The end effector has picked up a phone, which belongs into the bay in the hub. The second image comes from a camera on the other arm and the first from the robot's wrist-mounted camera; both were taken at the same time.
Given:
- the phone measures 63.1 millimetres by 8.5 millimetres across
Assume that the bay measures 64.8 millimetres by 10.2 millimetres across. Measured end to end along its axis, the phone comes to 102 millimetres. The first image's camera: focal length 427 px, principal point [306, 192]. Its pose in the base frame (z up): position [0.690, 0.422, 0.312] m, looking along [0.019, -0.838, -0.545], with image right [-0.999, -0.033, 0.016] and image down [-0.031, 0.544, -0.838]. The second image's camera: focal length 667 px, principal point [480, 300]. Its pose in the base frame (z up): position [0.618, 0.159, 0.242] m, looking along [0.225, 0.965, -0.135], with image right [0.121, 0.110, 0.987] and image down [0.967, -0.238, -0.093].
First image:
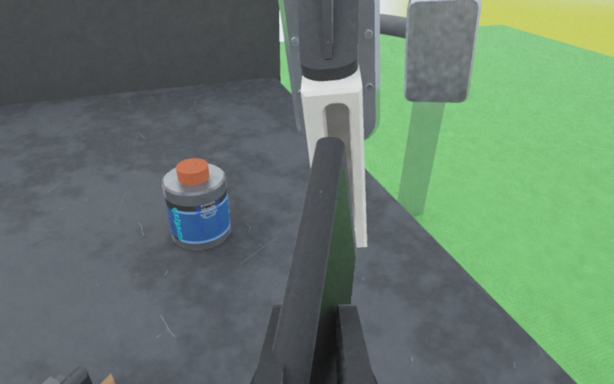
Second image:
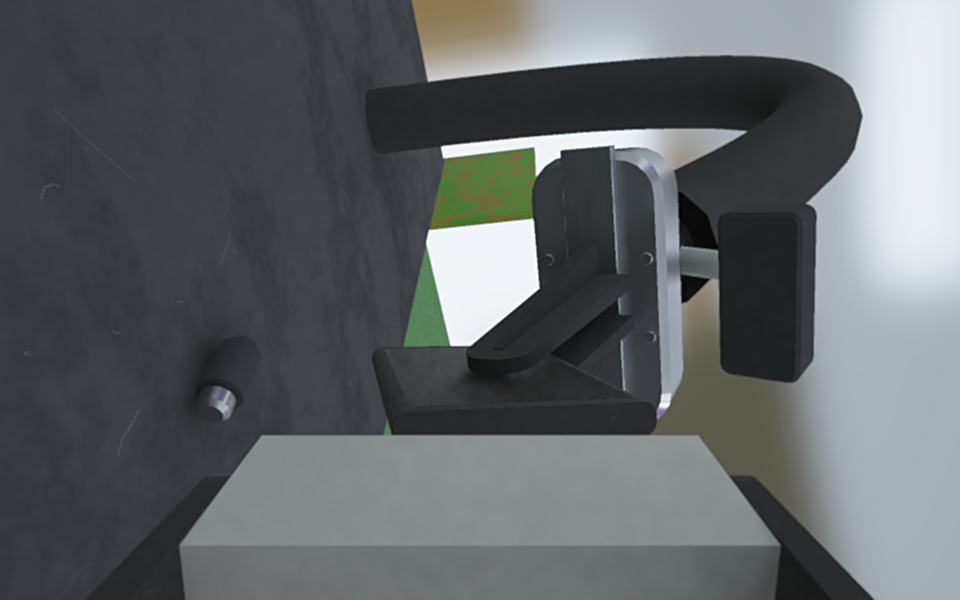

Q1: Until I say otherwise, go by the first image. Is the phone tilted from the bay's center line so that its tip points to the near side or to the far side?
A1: Near side
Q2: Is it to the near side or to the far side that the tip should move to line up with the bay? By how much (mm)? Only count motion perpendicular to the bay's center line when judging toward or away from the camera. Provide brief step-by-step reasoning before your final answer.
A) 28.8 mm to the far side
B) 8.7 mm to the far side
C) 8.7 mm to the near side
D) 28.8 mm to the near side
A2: The first image: tip at [339, 203], bay at [340, 176]
The second image: tip at [530, 425], bay at [494, 479]
Let g be the gap along the axis, d the offset away from the first image's camera, and s the offset to the right in the first image
s ≈ -0.9 mm
In the first image it looks 9.3 mm out along the axis: 0.61 g + 0.8 d = 9.3
In the second image it looks 8.7 mm across the axis (right is positive): -1.0 d + 0.02 s = 8.7
Solving: g = 26.7 mm, d = -8.7 mm
Final answer: B
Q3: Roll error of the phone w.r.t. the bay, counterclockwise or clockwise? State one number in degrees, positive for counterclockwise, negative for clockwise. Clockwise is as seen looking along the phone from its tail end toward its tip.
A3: 1
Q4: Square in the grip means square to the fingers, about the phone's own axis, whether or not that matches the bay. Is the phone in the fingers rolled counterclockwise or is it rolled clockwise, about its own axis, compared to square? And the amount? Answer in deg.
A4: 8° counterclockwise
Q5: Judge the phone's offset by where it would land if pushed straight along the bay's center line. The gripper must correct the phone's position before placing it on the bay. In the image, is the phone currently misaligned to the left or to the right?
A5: To the left
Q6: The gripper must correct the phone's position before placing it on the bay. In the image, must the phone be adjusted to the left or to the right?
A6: To the right
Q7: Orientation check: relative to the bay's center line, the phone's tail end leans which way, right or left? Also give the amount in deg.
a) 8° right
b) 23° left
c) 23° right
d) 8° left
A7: d
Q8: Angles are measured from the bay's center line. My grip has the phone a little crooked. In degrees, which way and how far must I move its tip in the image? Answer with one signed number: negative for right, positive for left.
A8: 8°
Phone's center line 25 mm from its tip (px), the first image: [329, 268]
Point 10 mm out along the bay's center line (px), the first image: [341, 192]
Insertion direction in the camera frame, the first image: [0.03, -0.63, 0.77]
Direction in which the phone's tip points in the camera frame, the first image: [0.16, -0.78, 0.61]
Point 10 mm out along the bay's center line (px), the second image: [493, 455]
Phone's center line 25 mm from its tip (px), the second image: [504, 401]
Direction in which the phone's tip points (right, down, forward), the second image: [0.20, 0.07, -0.98]
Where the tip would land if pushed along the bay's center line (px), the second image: [540, 482]
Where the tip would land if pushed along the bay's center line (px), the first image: [337, 158]
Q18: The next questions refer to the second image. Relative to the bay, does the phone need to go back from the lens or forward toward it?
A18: Forward toward the lens, 1.6 mm.
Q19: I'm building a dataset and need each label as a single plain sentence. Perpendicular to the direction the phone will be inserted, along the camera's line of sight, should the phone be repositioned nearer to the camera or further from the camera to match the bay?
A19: It should be repositioned nearer to the camera.
